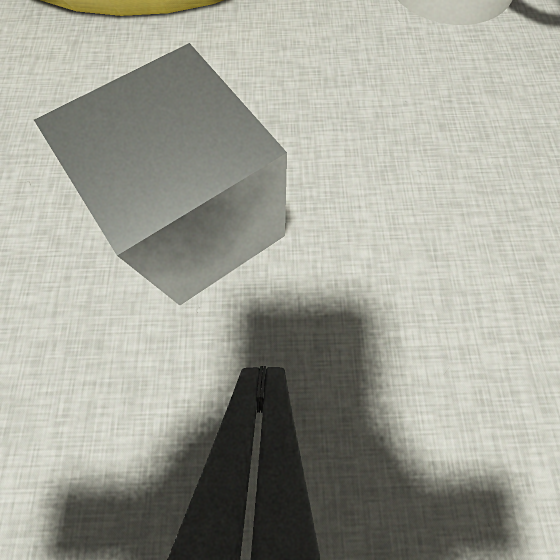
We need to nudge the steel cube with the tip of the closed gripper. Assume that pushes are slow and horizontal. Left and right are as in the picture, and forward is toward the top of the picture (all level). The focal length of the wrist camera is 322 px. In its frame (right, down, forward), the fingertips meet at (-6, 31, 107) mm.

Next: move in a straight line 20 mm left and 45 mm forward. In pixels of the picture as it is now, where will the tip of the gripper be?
(212, 247)

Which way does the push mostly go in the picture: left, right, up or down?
up

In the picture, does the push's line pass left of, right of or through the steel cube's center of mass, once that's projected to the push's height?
Through it

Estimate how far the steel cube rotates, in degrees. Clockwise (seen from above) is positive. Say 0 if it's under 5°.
0

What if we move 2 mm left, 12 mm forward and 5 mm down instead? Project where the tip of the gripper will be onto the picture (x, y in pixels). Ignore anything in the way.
(258, 337)
